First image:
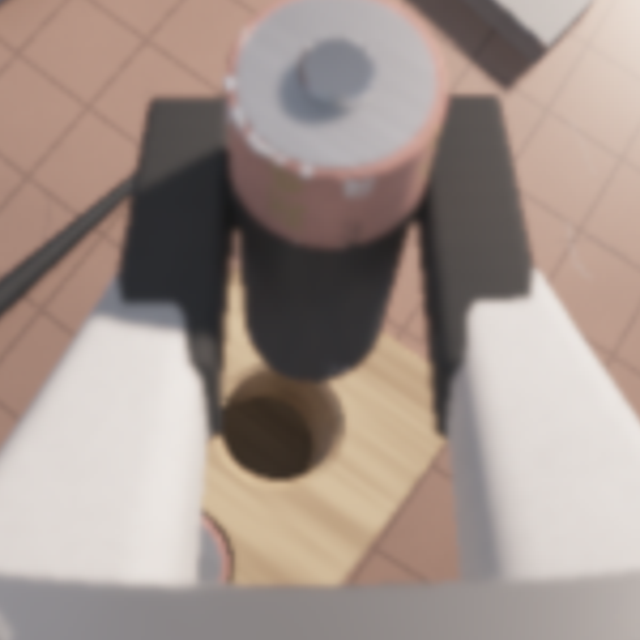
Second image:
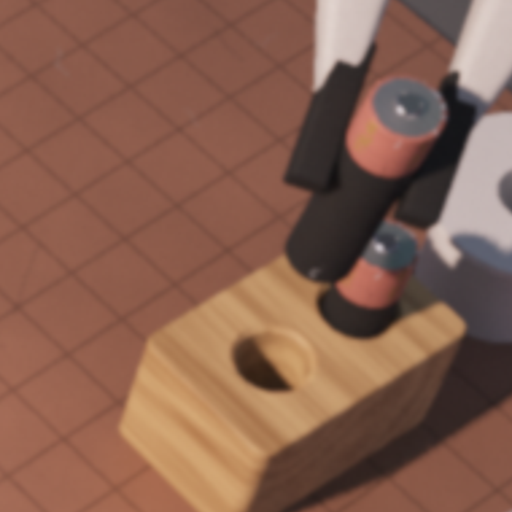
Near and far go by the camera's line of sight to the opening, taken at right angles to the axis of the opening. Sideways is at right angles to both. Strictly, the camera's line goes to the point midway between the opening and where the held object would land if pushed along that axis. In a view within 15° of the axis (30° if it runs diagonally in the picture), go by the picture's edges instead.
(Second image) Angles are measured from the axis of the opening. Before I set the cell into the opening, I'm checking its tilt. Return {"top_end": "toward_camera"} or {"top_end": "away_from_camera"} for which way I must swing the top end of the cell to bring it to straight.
{"top_end": "away_from_camera"}

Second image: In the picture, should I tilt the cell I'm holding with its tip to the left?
No

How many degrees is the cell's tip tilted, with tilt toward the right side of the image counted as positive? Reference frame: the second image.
-5°

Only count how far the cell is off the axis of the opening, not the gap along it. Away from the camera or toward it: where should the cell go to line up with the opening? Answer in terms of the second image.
Away from it

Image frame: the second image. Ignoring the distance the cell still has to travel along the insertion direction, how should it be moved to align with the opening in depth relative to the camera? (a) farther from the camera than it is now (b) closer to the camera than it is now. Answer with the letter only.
a
